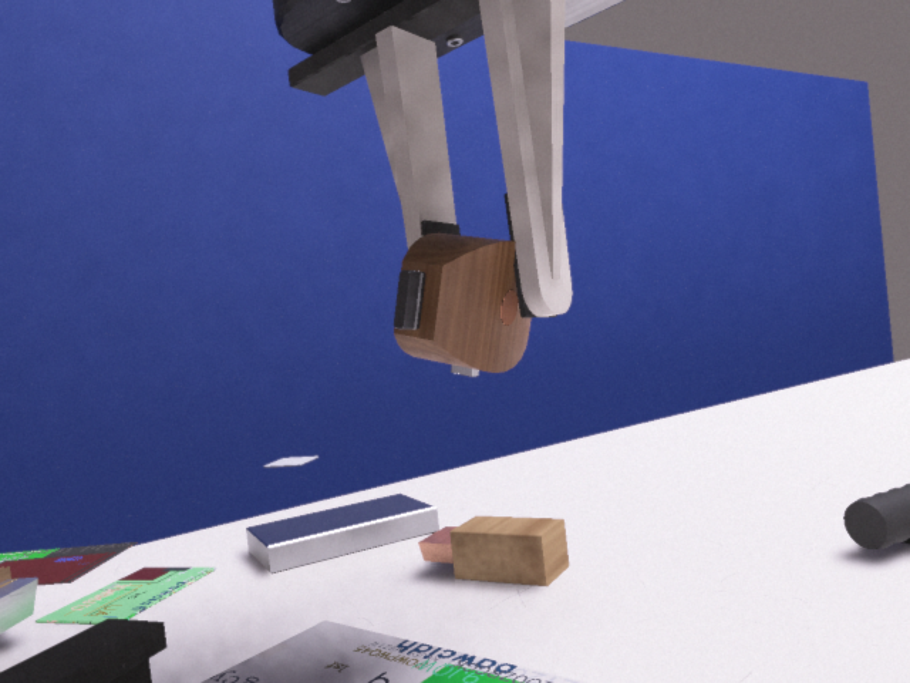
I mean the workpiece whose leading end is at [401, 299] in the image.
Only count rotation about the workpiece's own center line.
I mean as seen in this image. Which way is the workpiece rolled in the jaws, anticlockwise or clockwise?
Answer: clockwise

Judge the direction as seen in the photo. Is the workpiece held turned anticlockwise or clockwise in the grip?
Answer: clockwise
